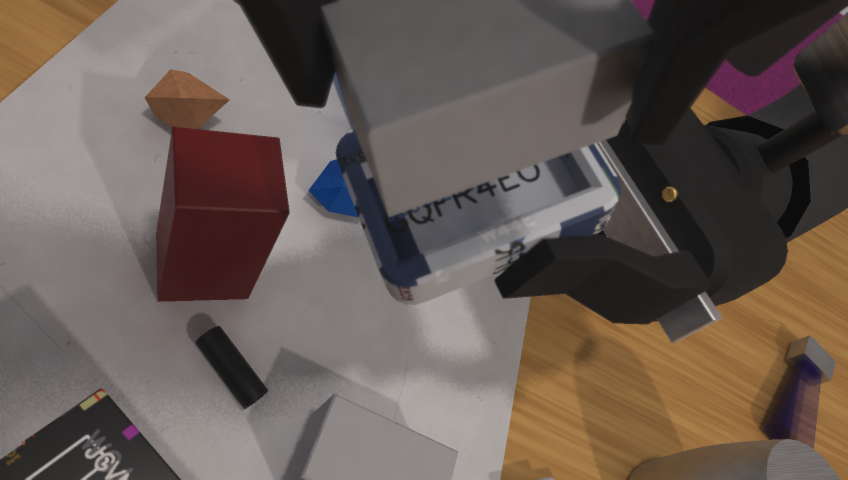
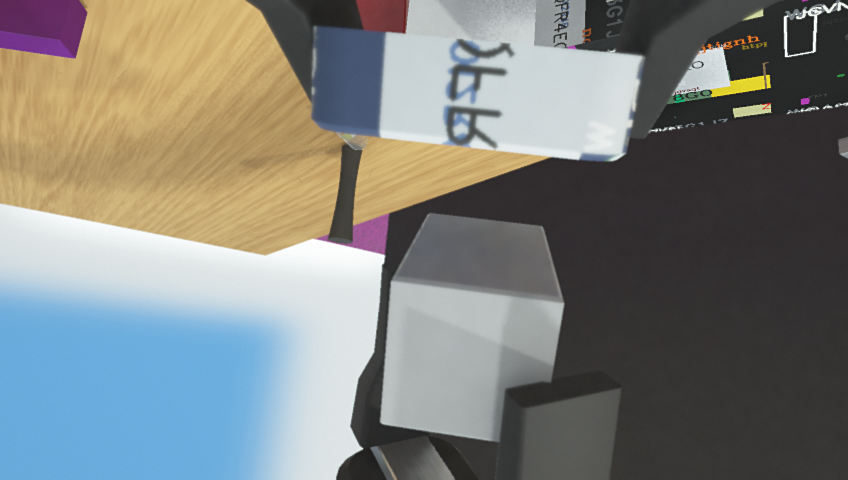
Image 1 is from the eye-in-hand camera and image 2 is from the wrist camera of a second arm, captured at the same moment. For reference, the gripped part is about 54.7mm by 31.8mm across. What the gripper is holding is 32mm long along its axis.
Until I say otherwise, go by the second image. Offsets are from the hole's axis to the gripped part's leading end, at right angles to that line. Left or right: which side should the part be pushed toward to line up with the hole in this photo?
left
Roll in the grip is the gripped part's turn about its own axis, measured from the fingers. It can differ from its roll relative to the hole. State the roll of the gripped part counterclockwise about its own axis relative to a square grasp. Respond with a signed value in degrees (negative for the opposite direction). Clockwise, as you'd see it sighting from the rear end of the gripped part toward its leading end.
31
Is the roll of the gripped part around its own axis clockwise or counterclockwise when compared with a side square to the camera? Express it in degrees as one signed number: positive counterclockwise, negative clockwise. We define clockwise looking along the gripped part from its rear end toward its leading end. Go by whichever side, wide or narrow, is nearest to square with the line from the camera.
0
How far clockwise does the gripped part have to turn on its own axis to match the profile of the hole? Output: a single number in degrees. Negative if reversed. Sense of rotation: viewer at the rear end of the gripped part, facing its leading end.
-1
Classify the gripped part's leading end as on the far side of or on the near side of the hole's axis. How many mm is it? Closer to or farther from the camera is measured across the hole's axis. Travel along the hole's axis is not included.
0 mm
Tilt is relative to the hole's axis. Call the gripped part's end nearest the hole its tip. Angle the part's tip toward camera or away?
toward
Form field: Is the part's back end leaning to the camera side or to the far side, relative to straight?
The back end leans 2° to the camera side.
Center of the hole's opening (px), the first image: (472, 171)
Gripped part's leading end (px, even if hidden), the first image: (477, 122)
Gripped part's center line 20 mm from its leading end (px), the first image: (480, 63)
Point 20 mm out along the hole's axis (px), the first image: (472, 129)
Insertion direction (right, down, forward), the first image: [0.08, 0.41, 0.91]
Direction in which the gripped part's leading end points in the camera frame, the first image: [0.05, 0.41, 0.91]
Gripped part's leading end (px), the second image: (481, 246)
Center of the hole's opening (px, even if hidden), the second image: (481, 124)
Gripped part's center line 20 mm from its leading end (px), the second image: (472, 326)
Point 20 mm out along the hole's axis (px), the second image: (471, 214)
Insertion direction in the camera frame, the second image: [0.09, -0.95, -0.30]
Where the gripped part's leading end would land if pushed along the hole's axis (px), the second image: (497, 126)
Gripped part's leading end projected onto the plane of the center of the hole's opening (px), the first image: (477, 180)
